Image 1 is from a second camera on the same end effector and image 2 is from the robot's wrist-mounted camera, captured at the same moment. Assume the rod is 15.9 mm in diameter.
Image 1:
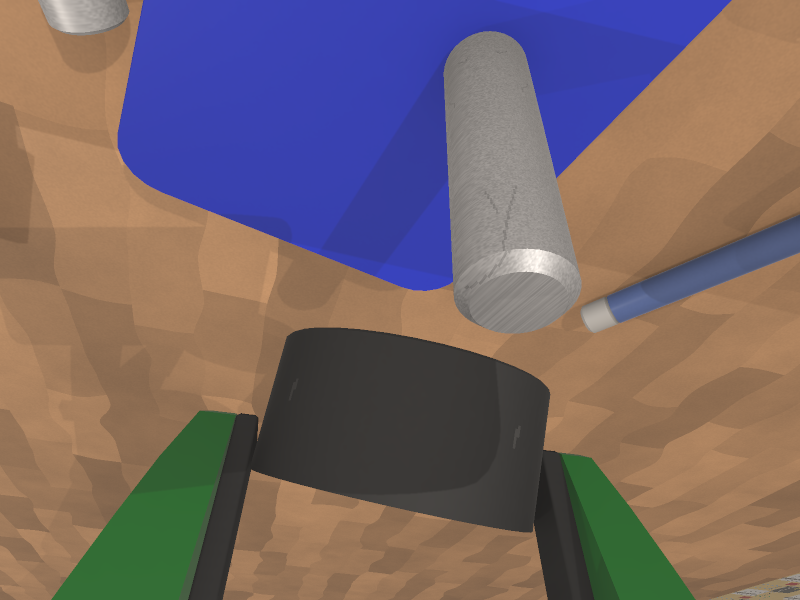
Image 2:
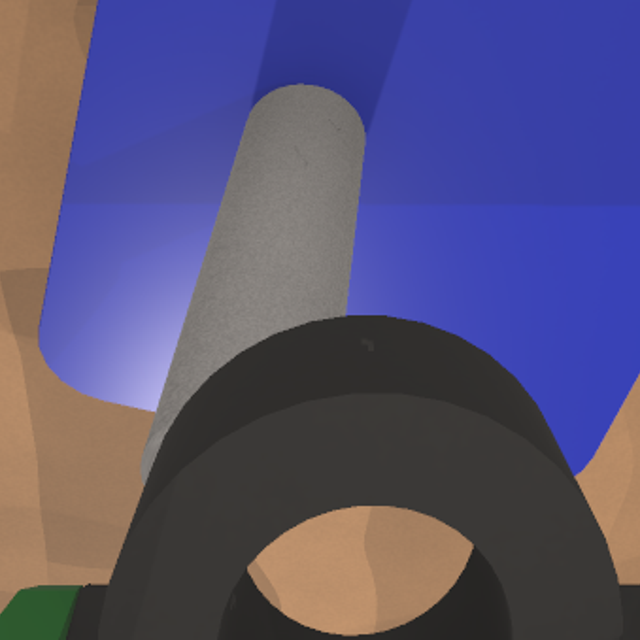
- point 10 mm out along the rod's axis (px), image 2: (206, 605)
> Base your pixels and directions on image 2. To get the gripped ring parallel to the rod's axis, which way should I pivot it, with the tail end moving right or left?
left
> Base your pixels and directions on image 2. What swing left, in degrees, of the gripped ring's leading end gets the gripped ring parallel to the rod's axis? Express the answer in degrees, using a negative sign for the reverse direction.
-2.1
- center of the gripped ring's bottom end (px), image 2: (359, 521)
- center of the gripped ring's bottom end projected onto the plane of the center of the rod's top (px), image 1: (416, 320)
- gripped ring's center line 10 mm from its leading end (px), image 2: (363, 599)
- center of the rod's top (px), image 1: (518, 304)
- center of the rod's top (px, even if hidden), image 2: (230, 495)
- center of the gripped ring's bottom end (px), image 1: (415, 369)
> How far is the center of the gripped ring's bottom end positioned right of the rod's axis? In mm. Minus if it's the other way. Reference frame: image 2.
10.4
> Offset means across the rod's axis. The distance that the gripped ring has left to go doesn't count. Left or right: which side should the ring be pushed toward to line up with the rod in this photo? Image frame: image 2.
left
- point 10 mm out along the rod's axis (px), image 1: (528, 373)
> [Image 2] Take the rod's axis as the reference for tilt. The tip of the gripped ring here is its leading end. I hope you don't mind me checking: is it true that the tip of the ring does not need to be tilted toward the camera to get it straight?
No
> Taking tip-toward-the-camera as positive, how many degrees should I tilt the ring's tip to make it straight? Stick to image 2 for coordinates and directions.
24.2 degrees
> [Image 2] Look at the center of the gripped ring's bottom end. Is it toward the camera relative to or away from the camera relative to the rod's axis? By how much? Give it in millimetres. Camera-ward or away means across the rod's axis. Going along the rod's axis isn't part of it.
8.0 mm toward
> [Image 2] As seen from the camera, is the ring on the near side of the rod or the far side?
near
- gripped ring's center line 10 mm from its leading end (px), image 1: (398, 453)
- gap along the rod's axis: 7.4 mm
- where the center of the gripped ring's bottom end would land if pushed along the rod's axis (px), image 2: (365, 442)
